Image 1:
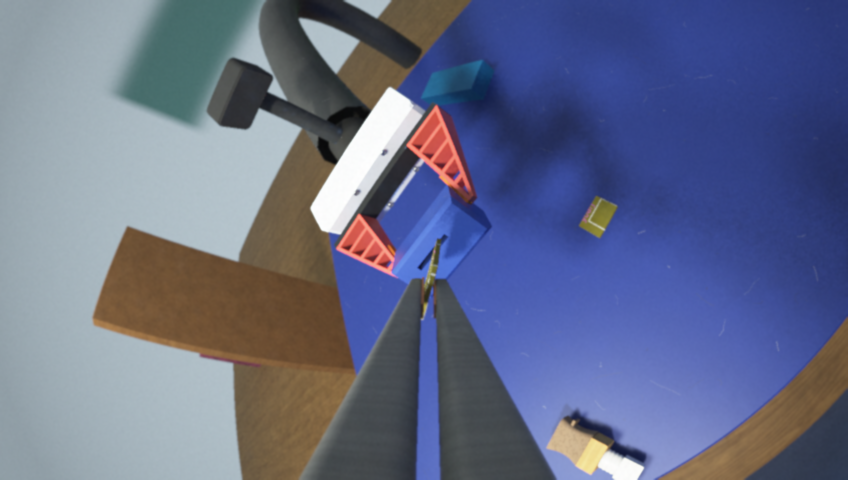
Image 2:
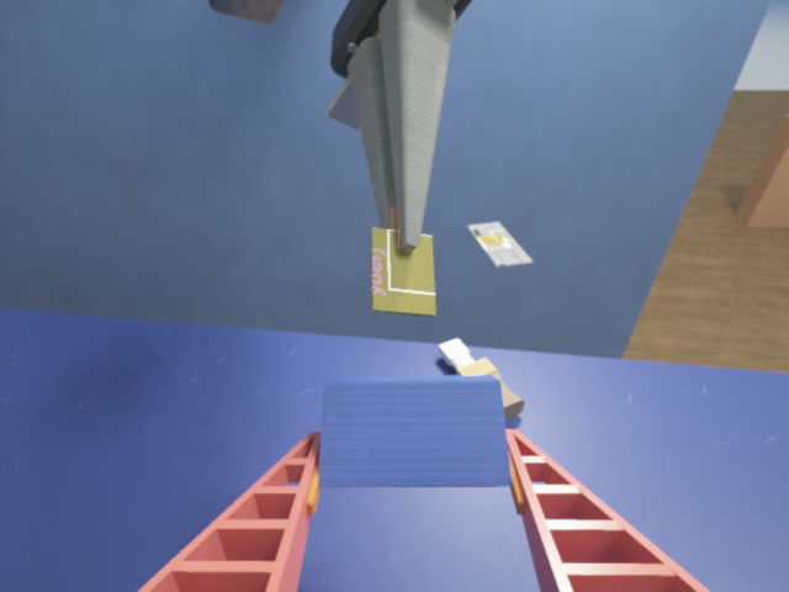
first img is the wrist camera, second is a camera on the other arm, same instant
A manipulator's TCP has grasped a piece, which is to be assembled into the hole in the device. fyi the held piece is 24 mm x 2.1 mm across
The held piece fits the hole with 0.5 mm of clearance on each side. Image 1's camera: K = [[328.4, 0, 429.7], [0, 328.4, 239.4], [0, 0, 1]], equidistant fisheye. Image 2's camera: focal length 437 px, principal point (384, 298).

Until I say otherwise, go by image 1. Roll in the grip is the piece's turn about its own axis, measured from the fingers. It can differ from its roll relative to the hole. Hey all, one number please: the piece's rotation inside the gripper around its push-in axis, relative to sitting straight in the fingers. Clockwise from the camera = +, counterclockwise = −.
13°
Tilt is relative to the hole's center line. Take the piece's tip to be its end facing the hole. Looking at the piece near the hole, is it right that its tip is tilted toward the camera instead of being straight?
No
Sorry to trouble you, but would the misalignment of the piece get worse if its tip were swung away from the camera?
Yes
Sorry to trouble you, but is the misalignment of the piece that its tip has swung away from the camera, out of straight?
Yes
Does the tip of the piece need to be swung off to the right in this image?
No.
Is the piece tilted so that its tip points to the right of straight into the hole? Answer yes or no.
yes
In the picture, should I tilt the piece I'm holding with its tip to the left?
Yes
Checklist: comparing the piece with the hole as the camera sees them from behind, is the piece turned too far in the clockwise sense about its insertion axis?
No
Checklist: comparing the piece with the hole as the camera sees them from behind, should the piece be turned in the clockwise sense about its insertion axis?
Yes
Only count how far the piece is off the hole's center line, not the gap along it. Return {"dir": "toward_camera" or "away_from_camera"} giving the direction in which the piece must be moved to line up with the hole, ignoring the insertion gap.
{"dir": "away_from_camera"}
